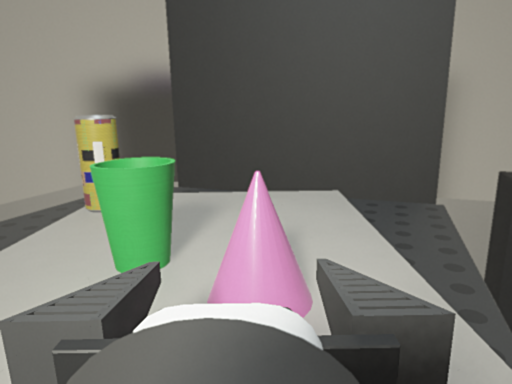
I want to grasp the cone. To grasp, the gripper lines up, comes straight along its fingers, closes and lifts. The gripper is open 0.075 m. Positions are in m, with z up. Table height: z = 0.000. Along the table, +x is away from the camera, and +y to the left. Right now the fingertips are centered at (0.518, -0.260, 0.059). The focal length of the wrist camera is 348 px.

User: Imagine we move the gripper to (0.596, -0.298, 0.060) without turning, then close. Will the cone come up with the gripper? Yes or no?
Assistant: No
